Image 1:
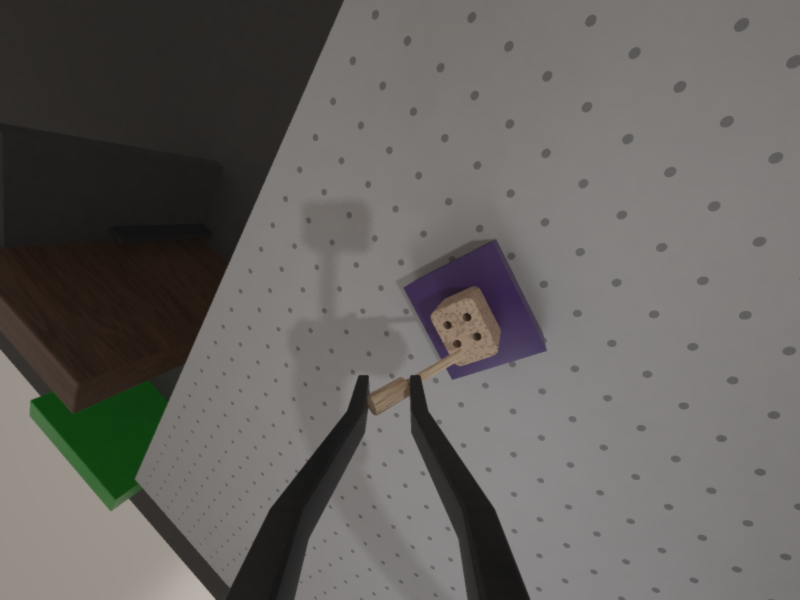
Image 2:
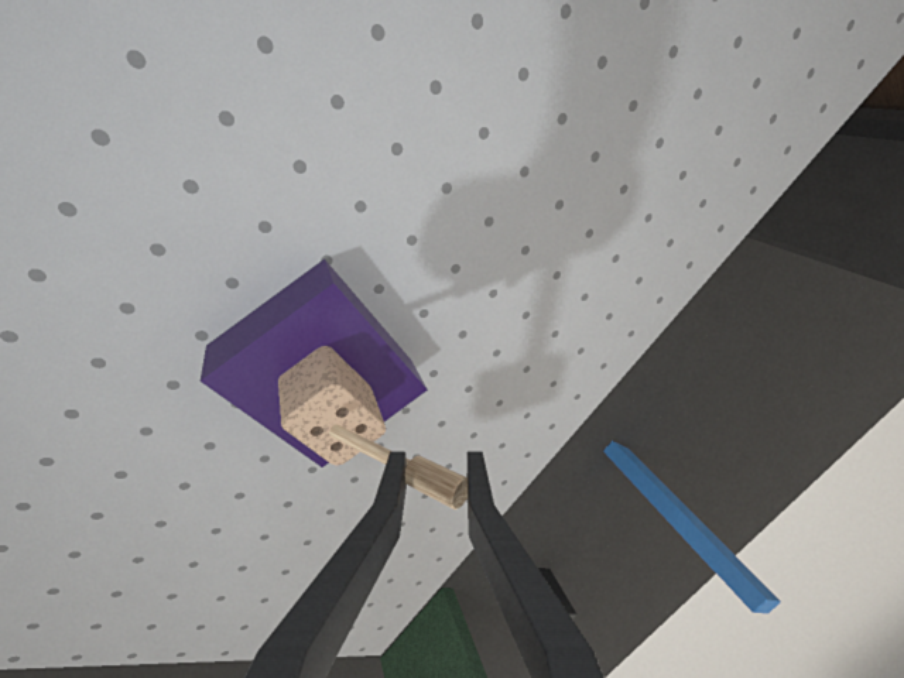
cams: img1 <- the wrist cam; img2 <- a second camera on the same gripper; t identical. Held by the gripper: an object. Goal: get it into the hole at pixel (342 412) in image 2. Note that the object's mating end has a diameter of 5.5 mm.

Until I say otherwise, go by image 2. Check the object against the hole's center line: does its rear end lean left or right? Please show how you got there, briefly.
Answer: Leading end at (334, 430)
50 mm back along its center line: (423, 474)
If it were straight, that would be at (356, 528)
The difference has a component of 78.5 px right
At about 2.96 px/mm, that's 78.5 / 2.96 = 26.5 mm
Its rear end leans asin(26.5 / 50) = 32° that way, so its leading end points left
Answer: Right
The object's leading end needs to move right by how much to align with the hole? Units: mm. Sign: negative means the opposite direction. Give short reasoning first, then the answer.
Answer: Leading end at (334, 430), hole at (342, 412)
Gap along the axis ≈ 11.4 mm
Pushed straight in, it lands at (330, 413)
Its miss has a component of 11.5 px left
Scale that way ≈ 2.33 px/mm
Offset = 11.5 / 2.33 = 4.9 mm
Answer: 4.9
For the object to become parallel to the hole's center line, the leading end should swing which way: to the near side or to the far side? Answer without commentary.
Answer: Near side
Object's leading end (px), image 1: (461, 353)
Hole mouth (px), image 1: (457, 343)
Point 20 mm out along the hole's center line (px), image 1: (451, 357)
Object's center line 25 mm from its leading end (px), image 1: (432, 370)
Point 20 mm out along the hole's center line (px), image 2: (350, 442)
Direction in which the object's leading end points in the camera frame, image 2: [-0.79, -0.20, 0.57]
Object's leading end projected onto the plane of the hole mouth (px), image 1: (464, 346)
